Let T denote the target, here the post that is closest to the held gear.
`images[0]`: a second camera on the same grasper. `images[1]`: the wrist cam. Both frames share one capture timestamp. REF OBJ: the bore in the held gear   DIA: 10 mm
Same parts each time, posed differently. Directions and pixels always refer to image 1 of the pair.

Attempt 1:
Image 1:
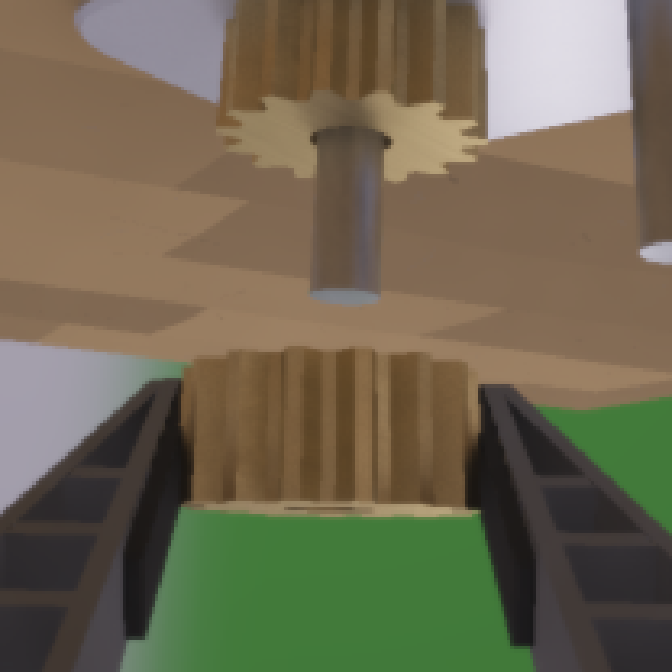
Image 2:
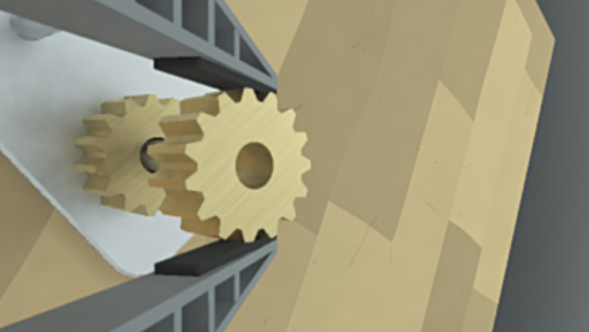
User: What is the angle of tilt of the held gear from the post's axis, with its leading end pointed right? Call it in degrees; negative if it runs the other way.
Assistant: -2
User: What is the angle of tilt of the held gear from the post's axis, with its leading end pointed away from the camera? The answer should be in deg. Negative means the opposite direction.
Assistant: 0
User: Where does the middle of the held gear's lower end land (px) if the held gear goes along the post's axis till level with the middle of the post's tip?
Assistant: [333, 294]
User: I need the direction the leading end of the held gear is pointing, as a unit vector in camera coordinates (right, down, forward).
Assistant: [0.02, -0.93, 0.38]

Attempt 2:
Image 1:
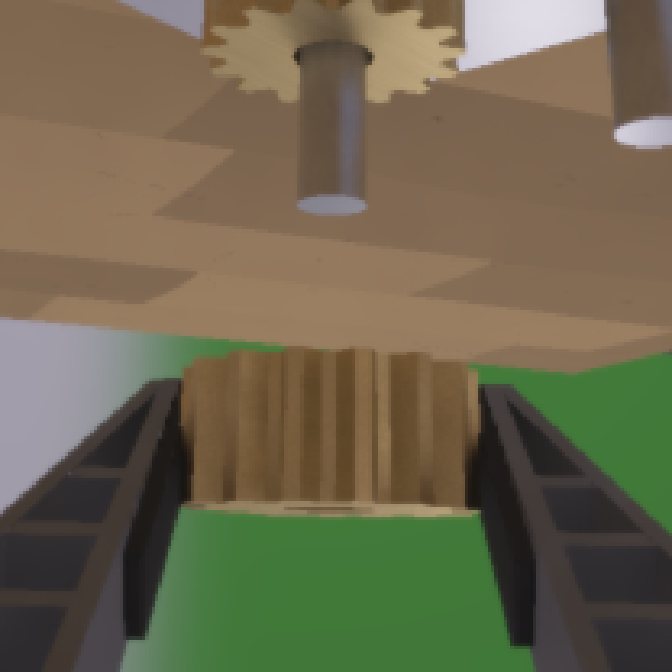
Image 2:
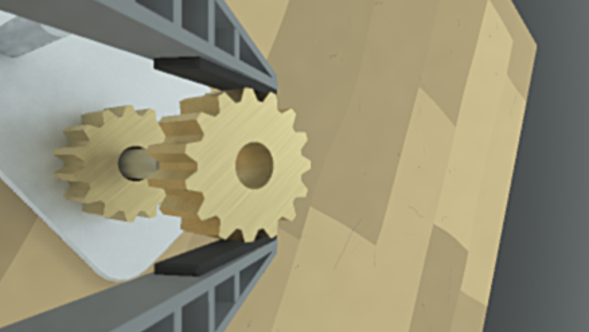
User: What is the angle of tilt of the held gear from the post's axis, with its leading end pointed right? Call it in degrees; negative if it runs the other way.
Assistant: 0
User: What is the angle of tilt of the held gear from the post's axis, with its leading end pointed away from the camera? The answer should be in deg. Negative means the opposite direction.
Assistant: 0
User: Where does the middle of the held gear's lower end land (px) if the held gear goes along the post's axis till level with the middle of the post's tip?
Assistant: [331, 205]
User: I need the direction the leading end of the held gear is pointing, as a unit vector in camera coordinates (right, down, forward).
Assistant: [0.02, -0.93, 0.38]
